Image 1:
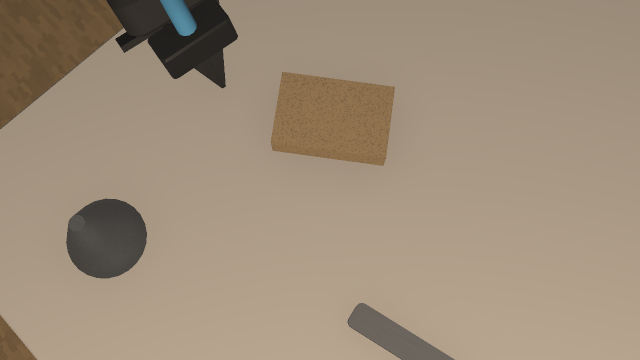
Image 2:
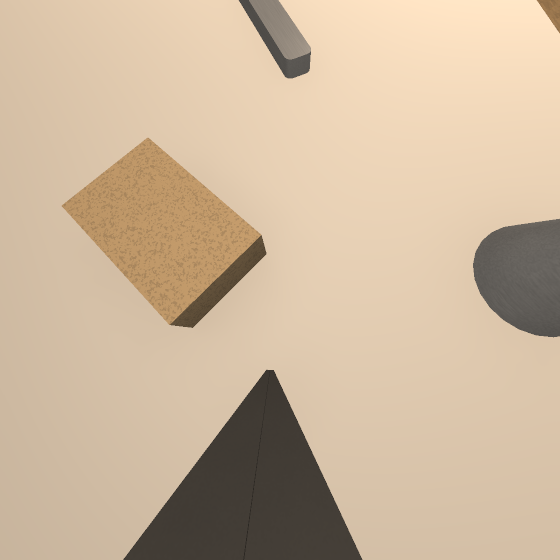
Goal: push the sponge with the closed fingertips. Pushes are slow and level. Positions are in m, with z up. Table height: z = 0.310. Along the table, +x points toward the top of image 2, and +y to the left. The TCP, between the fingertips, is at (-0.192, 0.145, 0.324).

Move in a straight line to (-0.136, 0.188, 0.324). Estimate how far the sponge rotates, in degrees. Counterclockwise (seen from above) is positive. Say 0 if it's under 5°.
0

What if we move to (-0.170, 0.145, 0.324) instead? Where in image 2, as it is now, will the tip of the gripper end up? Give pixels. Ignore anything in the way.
(270, 327)

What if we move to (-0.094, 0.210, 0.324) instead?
(167, 203)

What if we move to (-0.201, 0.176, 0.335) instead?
(199, 395)
